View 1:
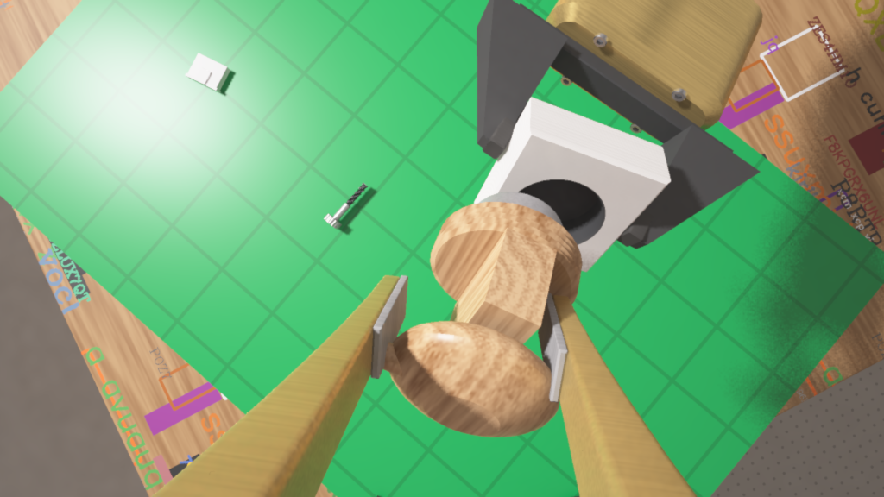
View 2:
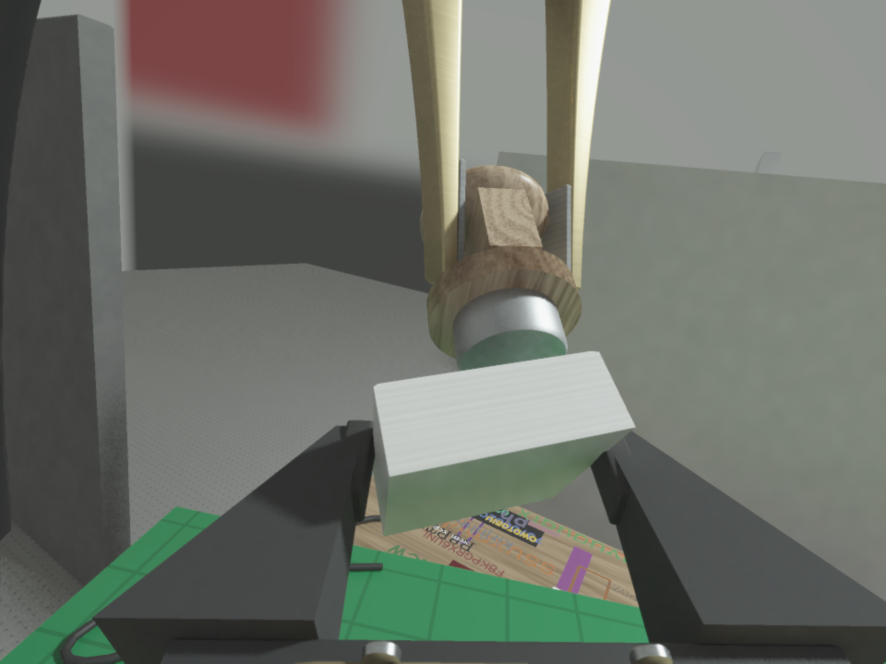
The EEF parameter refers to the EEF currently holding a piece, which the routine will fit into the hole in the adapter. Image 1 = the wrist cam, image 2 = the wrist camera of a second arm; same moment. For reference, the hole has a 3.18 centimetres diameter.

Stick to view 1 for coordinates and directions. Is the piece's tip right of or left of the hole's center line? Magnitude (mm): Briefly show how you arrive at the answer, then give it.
Tip at (516, 226), hole at (554, 216)
Gap along the axis ≈ 13.3 mm
Pushed straight in, it lands at (518, 197)
Its miss has a component of 36.9 px left
Scale that way ≈ 3.02 px/mm
Offset = 36.9 / 3.02 = 12.2 mm
So: Left, 12.2 mm
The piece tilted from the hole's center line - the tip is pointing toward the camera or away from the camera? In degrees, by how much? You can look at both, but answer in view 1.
Away, 1 degree
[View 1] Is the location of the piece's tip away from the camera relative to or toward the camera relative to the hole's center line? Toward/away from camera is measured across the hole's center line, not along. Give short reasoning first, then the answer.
View 1: tip at (516, 226), hole at (554, 216)
View 2: tip at (512, 361), hole at (472, 420)
Let g be the gap along the axis, d the offset away from view 1's camera, and s the offset to the right in view 1
s ≈ -12.2 mm
In view 1 it looks 2.9 mm out along the axis: 0.7 g + 0.71 d + 0.03 s = 2.9
In view 2 it looks 11.8 mm out along the axis: 0.94 g - 0.26 d + 0.23 s = 11.8
Solving: g = 13.2 mm, d = -8.4 mm
So: Toward
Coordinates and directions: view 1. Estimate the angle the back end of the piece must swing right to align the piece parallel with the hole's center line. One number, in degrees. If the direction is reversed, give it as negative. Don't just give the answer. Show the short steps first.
Tip at (516, 226)
50 mm back along its center line: (476, 362)
If it were straight, that would be at (508, 369)
The difference has a component of 32.2 px left
At about 3.97 px/mm, that's 32.2 / 3.97 = 8.1 mm
Its back end leans asin(8.1 / 50) = 9° that way, so its tip points right
So: 9
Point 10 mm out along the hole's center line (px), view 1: (555, 238)
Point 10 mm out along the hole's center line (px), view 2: (462, 385)
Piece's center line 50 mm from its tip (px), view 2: (486, 234)
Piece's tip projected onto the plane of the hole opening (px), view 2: (529, 406)
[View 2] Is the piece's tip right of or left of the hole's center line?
Right
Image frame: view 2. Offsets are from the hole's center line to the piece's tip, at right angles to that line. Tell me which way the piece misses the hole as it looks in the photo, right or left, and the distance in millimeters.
Right, 14.7 millimeters
